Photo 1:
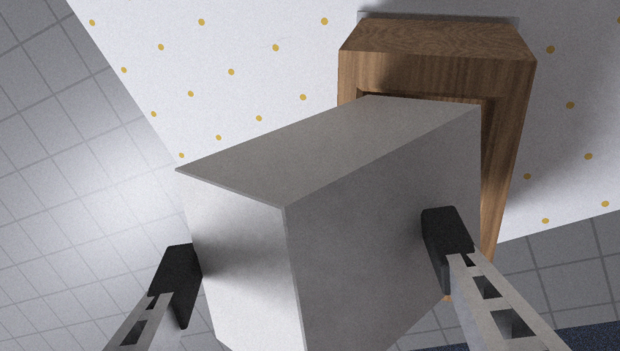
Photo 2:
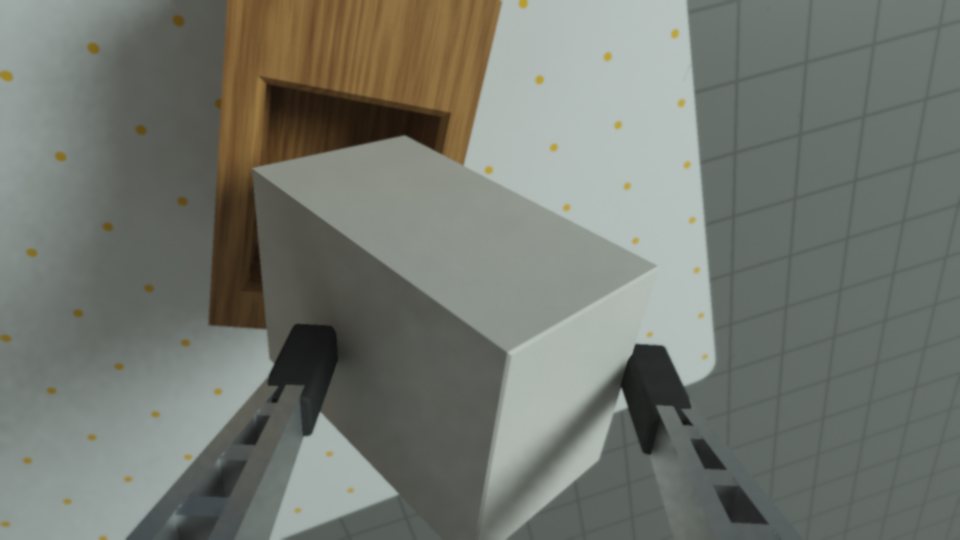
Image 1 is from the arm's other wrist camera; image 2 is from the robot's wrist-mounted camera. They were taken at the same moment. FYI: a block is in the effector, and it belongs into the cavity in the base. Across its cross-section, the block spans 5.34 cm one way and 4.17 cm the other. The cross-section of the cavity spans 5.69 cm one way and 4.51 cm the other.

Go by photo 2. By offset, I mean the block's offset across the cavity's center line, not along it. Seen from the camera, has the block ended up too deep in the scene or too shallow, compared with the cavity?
Too deep
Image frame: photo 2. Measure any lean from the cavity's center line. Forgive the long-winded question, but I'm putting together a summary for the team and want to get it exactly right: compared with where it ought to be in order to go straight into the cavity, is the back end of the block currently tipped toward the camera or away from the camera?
Away
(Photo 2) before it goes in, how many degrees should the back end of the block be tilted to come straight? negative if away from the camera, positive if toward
+7°
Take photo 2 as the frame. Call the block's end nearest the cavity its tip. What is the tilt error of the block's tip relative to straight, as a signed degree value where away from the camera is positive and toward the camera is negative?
-7°
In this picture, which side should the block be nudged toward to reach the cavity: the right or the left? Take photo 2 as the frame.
It should be nudged toward the right.
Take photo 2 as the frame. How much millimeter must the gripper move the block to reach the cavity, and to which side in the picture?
3 mm to the right
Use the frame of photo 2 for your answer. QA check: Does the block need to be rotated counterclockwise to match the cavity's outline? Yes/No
No
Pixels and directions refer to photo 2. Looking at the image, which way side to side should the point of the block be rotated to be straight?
Right
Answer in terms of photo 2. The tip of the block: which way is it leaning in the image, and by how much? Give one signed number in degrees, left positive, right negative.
32°
